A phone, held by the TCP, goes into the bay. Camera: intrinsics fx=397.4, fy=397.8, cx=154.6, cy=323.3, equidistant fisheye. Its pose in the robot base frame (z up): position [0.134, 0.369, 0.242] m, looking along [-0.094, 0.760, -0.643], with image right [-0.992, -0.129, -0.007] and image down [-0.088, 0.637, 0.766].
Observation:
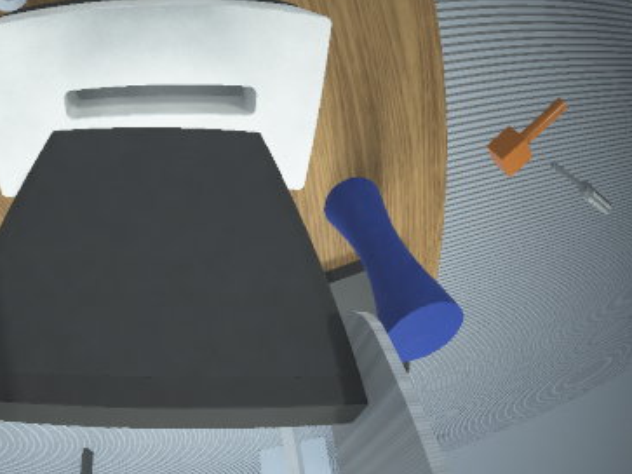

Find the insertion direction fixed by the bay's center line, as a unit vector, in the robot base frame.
[0.00, 0.00, -1.00]
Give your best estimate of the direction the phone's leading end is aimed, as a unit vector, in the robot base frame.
[-0.01, 0.00, -1.00]
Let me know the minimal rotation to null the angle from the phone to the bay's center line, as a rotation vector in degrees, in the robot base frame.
[0, -1, 0]
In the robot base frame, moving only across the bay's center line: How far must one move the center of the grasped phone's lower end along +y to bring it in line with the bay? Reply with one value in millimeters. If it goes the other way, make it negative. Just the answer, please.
-4
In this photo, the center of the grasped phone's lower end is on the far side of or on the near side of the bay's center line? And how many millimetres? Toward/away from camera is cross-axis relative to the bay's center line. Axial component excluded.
far side, 4 mm
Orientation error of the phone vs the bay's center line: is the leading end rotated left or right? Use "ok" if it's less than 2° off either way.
ok
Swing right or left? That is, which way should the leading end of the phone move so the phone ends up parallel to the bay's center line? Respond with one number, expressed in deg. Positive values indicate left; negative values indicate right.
1
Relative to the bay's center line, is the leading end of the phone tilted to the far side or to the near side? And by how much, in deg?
0°
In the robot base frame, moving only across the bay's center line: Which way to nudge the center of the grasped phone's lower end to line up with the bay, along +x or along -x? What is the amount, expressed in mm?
-x, 1 mm
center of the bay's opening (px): (160, 99)
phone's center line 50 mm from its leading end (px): (152, 225)
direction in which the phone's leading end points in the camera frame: [0.02, -0.77, 0.64]
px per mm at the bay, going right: 2.7
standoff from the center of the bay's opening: 27 mm
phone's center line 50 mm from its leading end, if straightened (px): (155, 225)
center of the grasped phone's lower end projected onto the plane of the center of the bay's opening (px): (156, 110)
